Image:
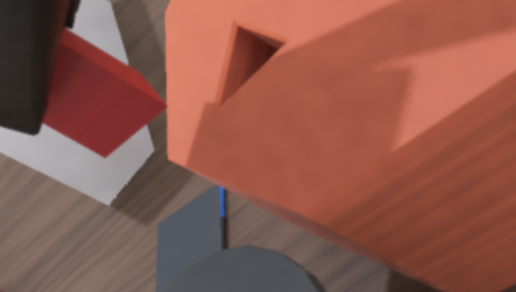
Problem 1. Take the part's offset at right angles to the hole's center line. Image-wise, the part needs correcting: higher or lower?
Higher
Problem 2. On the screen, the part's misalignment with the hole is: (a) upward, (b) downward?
(b) downward
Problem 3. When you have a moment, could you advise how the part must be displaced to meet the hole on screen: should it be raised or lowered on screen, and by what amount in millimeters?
Raised, 15.5 mm
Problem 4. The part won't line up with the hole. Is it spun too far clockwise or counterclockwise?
It's spun 8° too far clockwise.
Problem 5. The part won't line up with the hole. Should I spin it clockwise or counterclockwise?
Spin it 8° counterclockwise.
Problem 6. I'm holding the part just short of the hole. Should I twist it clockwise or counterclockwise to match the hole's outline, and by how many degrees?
Counterclockwise, 8 degrees.
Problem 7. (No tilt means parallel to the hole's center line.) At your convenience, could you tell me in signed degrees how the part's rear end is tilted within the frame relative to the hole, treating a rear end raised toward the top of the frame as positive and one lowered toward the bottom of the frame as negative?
+2°
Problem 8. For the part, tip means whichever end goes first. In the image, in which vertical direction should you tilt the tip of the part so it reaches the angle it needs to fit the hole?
Up
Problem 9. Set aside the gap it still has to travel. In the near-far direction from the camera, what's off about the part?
It's too far from the camera.
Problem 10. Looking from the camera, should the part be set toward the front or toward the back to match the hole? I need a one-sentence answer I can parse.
It should be set toward the front.
